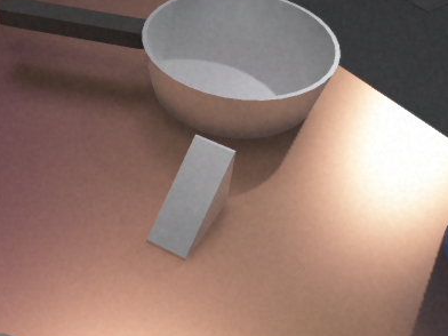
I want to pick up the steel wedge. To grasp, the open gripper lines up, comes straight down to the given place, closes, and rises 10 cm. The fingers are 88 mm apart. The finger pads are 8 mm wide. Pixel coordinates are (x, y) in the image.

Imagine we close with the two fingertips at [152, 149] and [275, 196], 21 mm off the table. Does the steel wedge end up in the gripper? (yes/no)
yes
